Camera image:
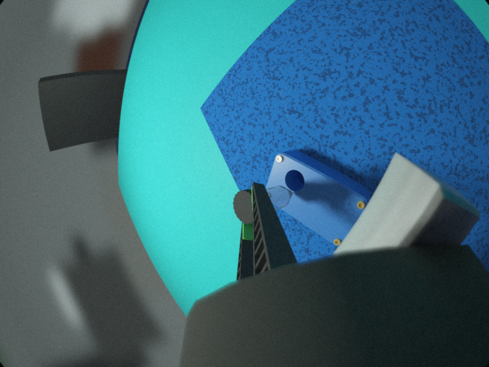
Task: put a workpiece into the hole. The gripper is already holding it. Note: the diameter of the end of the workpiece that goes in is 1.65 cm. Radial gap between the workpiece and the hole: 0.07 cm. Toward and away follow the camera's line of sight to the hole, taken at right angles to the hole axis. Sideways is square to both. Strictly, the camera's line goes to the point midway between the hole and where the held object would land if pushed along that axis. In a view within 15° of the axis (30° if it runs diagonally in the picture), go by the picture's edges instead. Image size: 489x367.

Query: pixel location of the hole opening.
(294, 180)

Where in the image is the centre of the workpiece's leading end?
(290, 193)

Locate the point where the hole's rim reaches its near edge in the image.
(303, 175)

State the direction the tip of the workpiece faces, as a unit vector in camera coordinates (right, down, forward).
[0.71, -0.12, 0.69]

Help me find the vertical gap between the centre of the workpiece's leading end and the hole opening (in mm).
3.7 mm

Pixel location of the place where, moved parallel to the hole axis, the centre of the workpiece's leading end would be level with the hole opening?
(292, 192)

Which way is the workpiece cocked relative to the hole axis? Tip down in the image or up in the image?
down

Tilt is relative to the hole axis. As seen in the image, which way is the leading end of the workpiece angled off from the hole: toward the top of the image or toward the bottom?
bottom

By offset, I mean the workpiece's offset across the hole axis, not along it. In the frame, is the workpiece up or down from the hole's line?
It's down from the line in the frame.

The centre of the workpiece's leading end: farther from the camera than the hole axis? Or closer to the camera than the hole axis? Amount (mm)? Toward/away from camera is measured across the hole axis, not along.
farther, 6.5 mm

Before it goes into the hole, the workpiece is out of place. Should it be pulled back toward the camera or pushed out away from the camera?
Pulled back

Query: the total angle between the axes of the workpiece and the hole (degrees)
7.2 degrees
